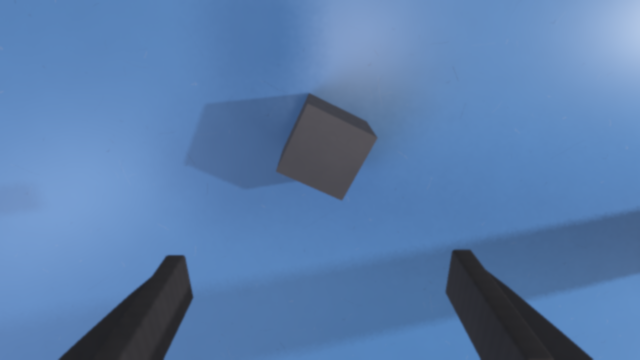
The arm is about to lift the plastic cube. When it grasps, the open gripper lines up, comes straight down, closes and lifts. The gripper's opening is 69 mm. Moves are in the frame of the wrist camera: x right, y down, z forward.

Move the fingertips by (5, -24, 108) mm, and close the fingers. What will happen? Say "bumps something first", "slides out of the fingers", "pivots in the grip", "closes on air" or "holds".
slides out of the fingers

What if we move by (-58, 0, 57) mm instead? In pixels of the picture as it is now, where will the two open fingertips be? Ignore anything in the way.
(109, 238) and (266, 235)

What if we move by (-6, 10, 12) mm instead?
(186, 298) and (412, 293)

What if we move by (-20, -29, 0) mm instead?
(114, 169) and (372, 165)

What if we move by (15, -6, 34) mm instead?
(267, 234) and (453, 231)

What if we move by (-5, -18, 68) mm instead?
(236, 195) and (382, 193)
